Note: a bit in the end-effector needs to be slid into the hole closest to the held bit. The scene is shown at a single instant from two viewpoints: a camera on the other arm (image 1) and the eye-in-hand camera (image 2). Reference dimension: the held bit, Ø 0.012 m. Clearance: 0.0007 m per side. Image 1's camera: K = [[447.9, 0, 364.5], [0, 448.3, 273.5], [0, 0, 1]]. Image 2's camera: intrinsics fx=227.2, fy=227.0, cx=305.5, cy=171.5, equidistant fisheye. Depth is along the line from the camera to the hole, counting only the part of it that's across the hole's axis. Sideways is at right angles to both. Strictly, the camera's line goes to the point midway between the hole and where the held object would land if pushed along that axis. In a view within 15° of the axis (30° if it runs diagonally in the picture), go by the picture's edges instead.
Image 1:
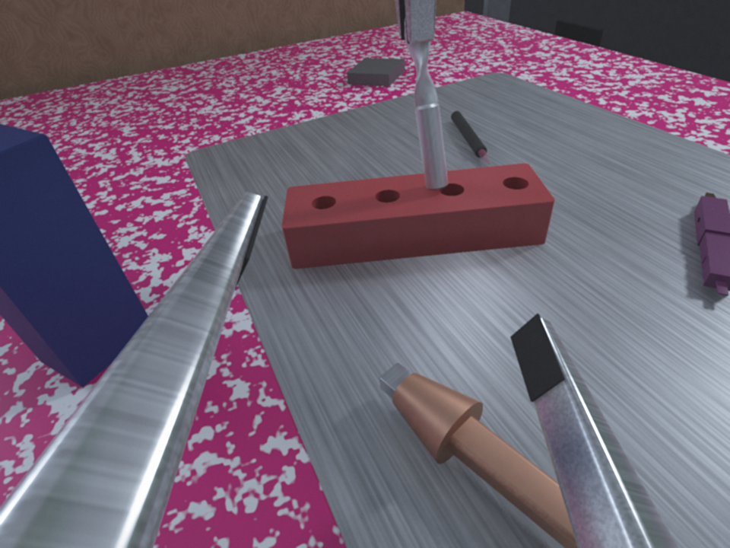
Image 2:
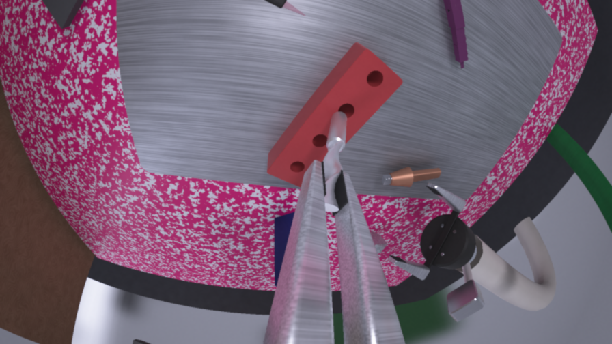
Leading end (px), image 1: [437, 187]
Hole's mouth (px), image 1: [451, 189]
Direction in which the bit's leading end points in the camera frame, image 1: [0.19, 0.88, 0.43]
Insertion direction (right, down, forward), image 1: [0.08, 0.76, 0.65]
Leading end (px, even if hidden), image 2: [339, 117]
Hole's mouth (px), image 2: [346, 111]
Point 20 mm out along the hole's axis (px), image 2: [352, 123]
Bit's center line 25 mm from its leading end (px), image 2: [337, 132]
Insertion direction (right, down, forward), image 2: [-0.08, -0.68, 0.73]
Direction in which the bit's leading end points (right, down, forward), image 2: [0.18, -0.62, 0.76]
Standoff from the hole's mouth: 1.4 mm
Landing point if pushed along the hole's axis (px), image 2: [339, 116]
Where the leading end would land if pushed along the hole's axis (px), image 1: [437, 189]
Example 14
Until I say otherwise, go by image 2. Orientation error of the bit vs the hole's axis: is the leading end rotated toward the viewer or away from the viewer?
Away
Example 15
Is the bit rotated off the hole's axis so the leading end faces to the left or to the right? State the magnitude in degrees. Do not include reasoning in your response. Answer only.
12° right
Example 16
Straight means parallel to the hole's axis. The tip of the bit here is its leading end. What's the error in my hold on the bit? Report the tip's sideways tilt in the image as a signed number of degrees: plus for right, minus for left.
12°
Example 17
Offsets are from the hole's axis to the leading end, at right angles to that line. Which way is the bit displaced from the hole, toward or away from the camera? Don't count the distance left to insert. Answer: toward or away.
away
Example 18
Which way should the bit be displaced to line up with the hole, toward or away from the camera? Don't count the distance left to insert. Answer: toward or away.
toward
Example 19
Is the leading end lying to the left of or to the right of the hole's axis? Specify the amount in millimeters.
7.3 mm left
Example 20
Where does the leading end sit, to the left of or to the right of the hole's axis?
Left
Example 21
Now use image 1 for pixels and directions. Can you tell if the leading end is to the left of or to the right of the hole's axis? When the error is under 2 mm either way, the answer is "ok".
Left
